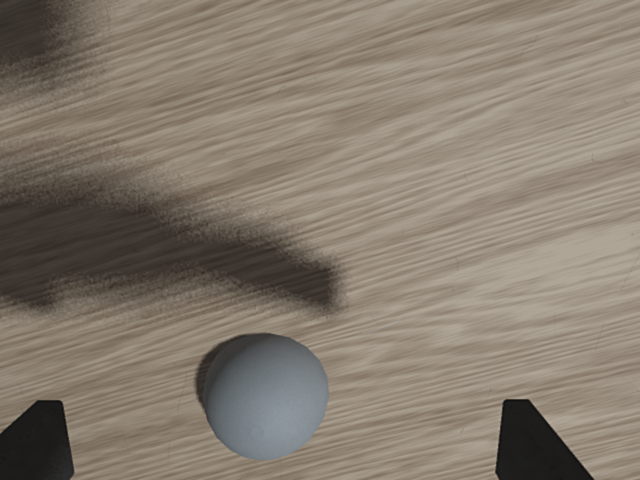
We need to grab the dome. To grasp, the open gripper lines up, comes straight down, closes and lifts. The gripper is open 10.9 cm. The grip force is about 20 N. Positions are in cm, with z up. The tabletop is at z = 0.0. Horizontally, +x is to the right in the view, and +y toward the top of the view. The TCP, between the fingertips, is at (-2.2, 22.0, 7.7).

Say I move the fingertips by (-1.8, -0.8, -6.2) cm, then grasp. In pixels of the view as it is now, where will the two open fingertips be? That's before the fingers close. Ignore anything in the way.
(119, 348) and (386, 348)

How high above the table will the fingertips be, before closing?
1.5 cm

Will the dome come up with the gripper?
No
